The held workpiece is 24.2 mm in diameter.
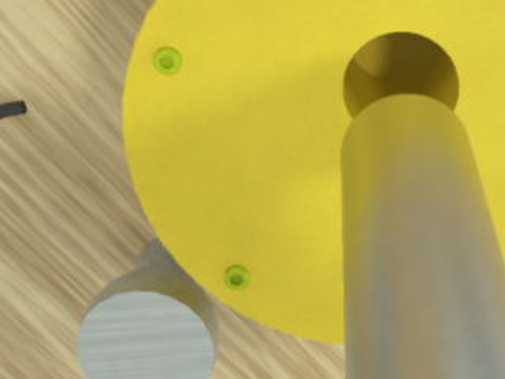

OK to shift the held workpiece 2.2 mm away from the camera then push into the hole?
Not yet. That move goes the wrong way. Swing the held workpiece's tail end 3° towards the camera, pivoting on its tip. Shift the held workpiece 2.2 mm towards the camera. Then push it straight in.
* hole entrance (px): [400, 88]
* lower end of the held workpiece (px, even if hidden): [405, 152]
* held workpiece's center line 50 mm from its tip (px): [425, 288]
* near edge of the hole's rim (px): [396, 31]
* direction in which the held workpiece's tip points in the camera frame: [-0.05, -0.44, 0.90]
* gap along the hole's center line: 31.7 mm
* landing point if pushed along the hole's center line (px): [401, 98]
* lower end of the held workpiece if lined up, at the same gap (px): [404, 141]
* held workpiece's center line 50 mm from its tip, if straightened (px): [414, 274]
